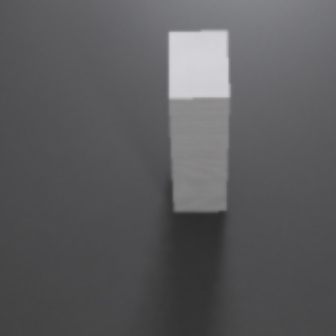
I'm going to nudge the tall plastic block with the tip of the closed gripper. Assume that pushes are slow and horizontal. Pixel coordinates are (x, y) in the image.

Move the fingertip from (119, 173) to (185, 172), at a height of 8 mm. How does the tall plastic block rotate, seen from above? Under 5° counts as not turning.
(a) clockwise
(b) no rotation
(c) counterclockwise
b
